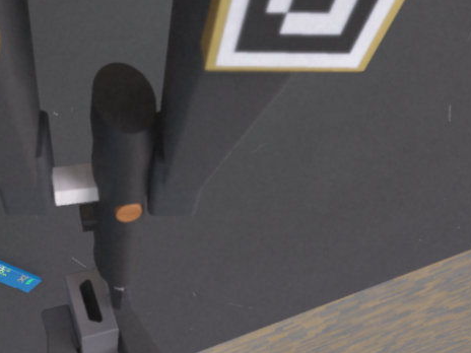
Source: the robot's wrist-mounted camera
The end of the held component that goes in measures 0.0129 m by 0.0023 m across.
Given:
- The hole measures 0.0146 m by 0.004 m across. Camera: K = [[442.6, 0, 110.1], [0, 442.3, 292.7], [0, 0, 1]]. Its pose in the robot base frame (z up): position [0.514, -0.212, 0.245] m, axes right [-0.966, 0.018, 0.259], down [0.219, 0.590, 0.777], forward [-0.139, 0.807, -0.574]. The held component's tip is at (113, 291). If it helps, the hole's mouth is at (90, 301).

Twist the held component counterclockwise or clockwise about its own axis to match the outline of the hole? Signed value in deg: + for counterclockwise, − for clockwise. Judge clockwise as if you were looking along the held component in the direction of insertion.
6

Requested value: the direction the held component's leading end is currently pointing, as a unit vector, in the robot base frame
[0.00, 0.99, -0.15]

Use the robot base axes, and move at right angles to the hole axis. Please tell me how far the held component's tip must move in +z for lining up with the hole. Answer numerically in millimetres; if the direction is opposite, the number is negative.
0.6

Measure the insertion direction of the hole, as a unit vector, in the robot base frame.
[0.00, 0.99, -0.15]

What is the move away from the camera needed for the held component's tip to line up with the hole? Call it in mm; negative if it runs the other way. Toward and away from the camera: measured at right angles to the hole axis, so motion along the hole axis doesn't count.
-2.4

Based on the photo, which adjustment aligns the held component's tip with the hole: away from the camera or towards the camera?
towards

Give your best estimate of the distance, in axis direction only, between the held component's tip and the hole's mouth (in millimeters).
1.3 mm

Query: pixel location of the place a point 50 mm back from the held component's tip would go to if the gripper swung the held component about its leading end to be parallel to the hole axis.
(120, 169)

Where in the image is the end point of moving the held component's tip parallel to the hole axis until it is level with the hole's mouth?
(113, 294)

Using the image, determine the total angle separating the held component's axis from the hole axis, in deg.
0°
